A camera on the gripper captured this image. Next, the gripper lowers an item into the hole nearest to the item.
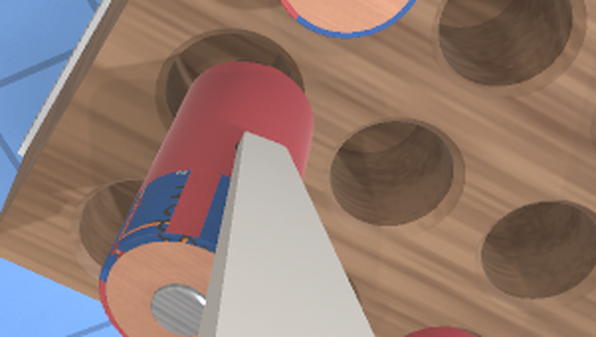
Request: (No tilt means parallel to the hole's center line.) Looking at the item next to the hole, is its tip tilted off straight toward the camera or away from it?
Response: Its tip is tilted off toward the camera.
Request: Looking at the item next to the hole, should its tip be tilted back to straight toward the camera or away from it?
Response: Its tip should be tilted back away from the camera.
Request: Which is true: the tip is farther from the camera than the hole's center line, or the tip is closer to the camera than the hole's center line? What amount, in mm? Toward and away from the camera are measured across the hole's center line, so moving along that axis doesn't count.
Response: 1.8 mm farther
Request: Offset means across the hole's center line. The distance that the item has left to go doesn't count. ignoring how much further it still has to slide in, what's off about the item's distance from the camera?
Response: it's too far
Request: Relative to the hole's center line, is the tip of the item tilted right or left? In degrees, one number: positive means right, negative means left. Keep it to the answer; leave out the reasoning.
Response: 12
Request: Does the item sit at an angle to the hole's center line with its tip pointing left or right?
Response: right
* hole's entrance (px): (229, 96)
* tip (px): (248, 117)
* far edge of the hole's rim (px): (231, 152)
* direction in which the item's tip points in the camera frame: [0.22, -0.41, 0.88]
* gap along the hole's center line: 5.1 mm
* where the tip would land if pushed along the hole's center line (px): (248, 104)
